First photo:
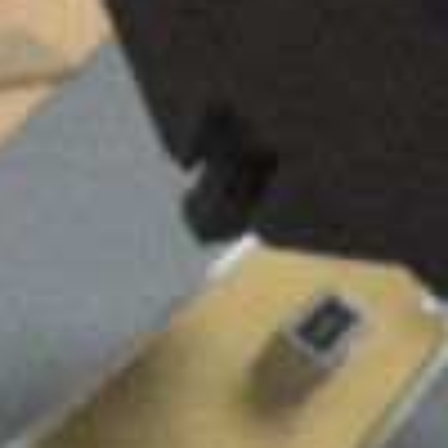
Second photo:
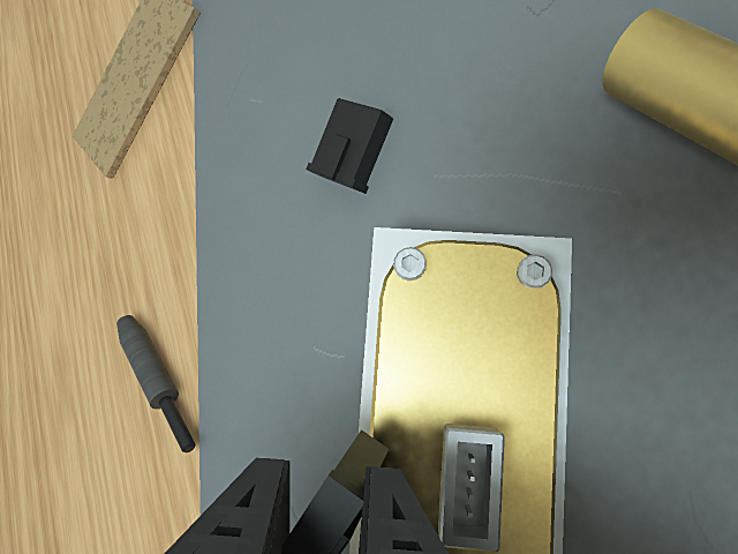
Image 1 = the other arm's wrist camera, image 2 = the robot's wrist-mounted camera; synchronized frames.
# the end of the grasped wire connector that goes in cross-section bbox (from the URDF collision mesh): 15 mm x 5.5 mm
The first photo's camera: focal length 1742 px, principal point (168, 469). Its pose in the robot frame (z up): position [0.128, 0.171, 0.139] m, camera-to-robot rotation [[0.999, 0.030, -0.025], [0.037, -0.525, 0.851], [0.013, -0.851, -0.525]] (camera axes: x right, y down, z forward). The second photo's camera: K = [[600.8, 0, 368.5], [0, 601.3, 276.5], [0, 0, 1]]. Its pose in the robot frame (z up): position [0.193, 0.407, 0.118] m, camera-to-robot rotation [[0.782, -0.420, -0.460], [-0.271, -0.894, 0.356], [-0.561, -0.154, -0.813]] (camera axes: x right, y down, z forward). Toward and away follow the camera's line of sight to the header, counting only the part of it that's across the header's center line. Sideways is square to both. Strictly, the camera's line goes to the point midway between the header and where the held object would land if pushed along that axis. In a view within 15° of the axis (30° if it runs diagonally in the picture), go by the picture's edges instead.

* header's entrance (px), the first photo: (326, 324)
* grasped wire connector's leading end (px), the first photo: (234, 225)
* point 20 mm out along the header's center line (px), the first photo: (397, 230)
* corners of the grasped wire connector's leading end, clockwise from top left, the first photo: (183, 221), (267, 202), (284, 228), (199, 248)
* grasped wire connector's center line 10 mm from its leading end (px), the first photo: (251, 179)
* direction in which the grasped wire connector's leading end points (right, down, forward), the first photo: [-0.22, 0.56, 0.80]
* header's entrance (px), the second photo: (472, 489)
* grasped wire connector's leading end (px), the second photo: (352, 473)
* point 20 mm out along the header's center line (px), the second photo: (485, 520)
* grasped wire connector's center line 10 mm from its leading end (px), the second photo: (335, 501)
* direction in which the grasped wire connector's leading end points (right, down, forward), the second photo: [0.22, -0.11, 0.97]
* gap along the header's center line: 2.7 mm
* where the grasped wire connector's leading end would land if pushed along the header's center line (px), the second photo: (354, 470)
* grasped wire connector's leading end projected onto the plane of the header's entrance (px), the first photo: (226, 237)
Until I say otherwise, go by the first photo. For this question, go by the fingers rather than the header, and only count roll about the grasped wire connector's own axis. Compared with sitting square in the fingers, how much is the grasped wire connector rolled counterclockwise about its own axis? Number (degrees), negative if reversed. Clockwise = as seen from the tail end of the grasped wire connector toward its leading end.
-28
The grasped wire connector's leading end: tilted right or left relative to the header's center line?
right
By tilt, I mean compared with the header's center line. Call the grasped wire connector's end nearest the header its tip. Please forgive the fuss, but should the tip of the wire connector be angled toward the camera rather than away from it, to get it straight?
Yes
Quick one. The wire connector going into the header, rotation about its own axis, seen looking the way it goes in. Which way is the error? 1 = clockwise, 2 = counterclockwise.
1
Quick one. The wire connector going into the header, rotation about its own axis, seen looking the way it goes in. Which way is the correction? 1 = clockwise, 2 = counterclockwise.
2
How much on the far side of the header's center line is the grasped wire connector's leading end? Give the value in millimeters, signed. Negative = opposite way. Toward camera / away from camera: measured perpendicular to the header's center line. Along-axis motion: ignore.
3.4
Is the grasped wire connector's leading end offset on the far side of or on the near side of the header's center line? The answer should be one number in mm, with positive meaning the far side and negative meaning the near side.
3.4
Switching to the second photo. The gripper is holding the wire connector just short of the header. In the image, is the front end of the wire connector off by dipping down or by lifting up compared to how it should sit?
up
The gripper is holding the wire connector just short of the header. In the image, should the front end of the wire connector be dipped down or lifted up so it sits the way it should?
down
